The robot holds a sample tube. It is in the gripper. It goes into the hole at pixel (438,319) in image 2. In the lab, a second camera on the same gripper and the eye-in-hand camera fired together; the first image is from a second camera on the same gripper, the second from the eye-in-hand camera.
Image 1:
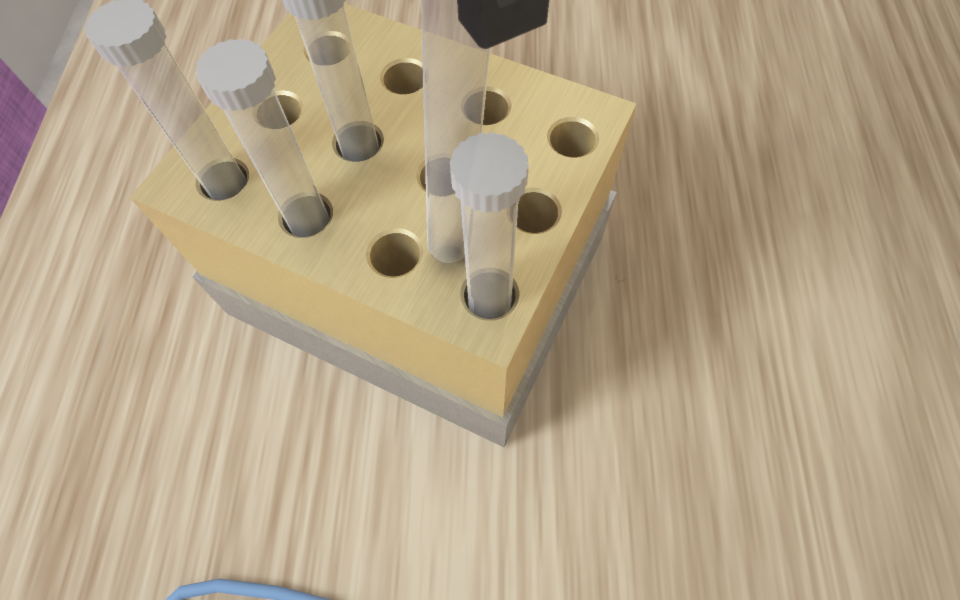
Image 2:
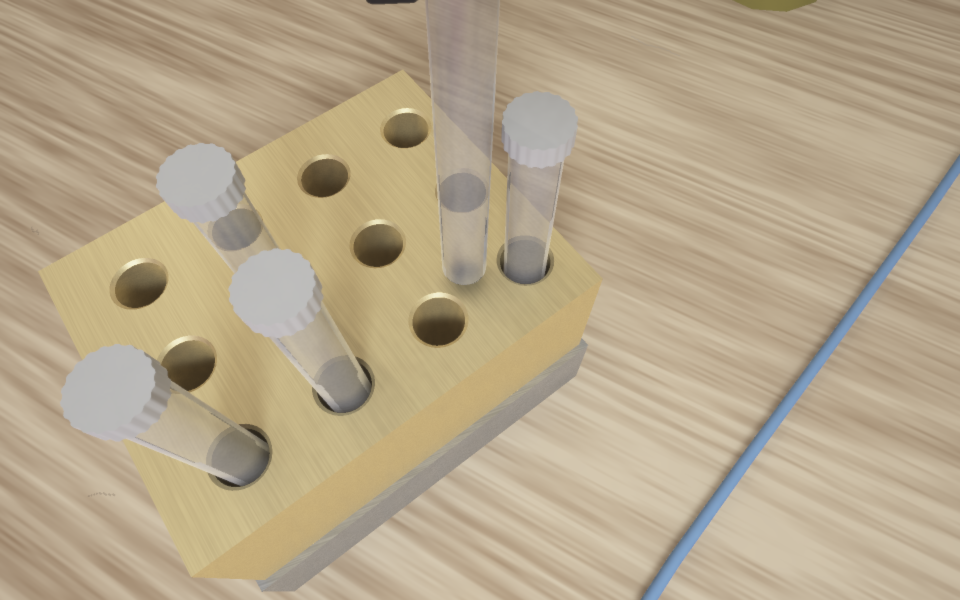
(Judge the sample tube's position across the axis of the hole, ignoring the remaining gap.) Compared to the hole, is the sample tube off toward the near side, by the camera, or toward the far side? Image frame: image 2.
Toward the far side, 14.1 mm.

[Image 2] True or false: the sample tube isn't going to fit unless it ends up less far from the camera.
True

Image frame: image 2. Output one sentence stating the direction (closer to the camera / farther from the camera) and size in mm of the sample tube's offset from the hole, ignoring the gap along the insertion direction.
The sample tube is 14.1 mm farther from the camera.

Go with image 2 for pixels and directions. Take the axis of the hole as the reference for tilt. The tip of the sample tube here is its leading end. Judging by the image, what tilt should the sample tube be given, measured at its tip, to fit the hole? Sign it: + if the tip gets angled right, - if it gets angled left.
3°

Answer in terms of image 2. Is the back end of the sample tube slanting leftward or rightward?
It slants rightward.

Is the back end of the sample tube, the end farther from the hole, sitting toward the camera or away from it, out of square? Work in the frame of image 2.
Away from it

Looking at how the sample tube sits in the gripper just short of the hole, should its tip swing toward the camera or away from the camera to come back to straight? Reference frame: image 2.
Its tip should swing 4° away from the camera.

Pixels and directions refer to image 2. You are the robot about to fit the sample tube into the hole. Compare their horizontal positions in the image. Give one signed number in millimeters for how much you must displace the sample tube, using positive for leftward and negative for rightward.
+9.5 mm
